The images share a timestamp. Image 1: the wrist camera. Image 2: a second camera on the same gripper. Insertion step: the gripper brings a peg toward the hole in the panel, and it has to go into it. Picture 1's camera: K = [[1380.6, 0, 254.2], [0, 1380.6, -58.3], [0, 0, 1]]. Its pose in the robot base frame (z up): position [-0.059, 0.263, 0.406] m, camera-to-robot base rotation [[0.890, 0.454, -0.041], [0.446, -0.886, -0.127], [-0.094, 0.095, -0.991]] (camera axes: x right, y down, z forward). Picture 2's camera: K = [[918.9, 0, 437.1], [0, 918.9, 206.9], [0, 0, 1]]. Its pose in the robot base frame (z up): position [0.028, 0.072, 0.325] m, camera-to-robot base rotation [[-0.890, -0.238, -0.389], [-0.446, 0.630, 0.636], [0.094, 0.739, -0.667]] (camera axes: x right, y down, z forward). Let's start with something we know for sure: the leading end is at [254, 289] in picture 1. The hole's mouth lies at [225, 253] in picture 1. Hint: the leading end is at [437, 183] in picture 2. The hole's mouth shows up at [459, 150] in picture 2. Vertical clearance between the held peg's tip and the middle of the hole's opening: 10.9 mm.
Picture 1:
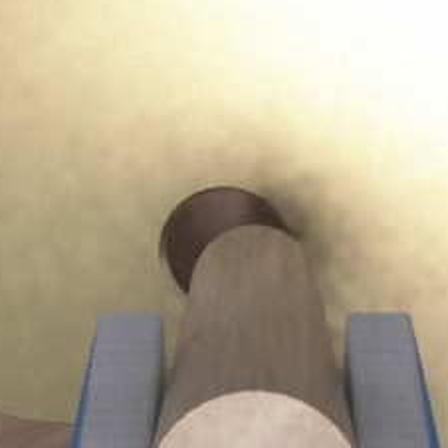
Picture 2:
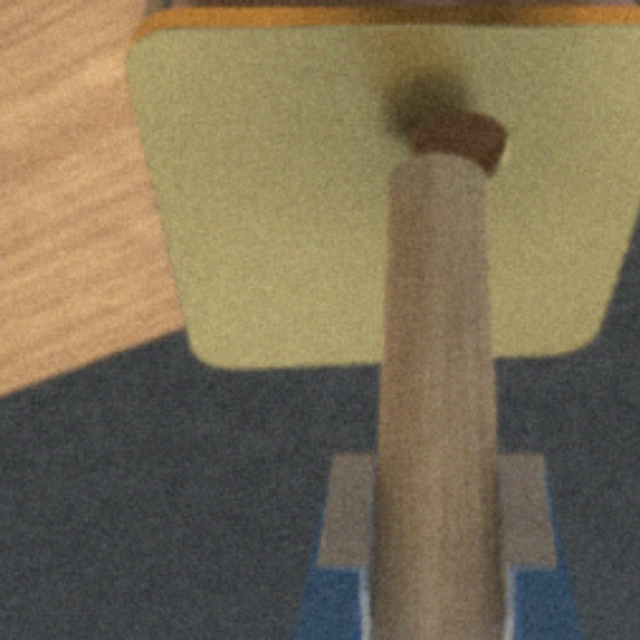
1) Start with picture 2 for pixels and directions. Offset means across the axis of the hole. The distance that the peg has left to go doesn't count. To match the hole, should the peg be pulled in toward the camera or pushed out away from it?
Pushed out
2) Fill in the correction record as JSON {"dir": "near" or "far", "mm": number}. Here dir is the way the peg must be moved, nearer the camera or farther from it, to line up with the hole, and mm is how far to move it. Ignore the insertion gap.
{"dir": "far", "mm": 3}
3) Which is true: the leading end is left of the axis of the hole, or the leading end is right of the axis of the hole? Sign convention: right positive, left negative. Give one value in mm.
-6
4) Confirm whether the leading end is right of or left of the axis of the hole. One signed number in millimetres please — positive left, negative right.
+6
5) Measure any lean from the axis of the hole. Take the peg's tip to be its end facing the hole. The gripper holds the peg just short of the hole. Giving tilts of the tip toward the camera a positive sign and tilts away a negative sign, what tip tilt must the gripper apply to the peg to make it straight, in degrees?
-7.6°
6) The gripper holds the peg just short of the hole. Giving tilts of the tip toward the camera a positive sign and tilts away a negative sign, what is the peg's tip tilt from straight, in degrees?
+7.6°
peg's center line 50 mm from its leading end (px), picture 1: [254, 374]
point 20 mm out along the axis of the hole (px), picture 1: [210, 295]
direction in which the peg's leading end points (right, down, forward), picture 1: [0.00, 0.05, 1.00]
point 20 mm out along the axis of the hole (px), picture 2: [471, 221]
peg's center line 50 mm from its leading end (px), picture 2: [437, 420]
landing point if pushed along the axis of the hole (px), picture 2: [432, 145]
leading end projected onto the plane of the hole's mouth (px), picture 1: [260, 266]
